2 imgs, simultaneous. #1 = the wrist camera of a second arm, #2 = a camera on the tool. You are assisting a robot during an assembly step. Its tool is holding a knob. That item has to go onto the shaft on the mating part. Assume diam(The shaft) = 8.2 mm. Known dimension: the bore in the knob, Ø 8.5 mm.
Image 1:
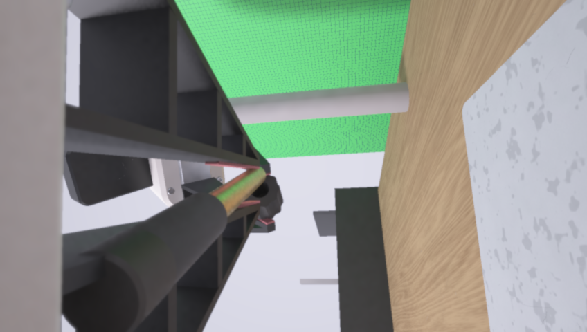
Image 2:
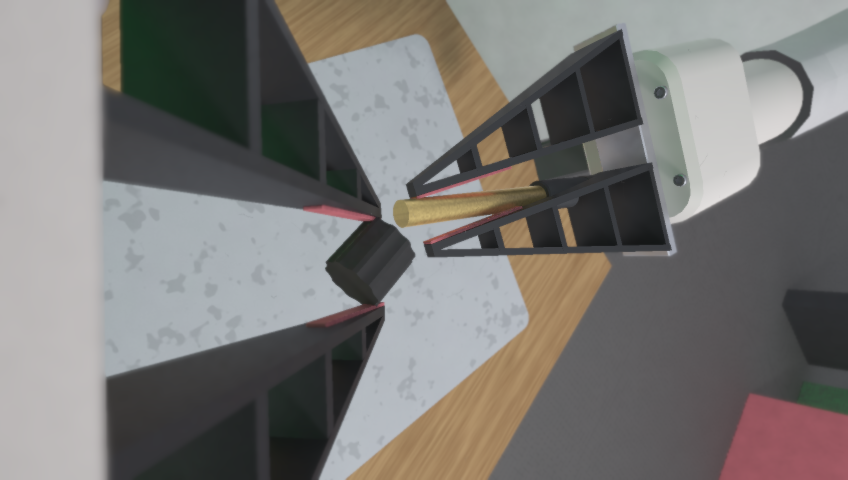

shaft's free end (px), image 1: [256, 175]
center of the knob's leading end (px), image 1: [259, 189]
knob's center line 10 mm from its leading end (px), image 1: [263, 197]
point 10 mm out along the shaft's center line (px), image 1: [260, 172]
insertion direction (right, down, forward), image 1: [-0.09, 0.13, -0.99]
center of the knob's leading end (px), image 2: [389, 240]
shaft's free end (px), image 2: [400, 213]
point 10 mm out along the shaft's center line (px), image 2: [371, 217]
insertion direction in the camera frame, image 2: [0.79, -0.14, 0.60]
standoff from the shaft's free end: 0.5 cm
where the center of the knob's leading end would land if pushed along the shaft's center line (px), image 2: [404, 238]
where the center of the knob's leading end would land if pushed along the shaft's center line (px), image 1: [257, 191]
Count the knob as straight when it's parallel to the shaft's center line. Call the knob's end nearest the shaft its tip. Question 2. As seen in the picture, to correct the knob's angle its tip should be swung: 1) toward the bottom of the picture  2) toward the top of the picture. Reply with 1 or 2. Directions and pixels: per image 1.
1
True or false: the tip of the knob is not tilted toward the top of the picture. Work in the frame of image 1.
False
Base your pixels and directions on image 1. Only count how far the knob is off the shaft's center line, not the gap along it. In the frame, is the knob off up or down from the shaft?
down
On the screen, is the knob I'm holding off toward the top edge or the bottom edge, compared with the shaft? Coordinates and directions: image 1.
bottom
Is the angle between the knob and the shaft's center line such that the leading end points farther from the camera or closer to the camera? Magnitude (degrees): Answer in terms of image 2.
1° farther
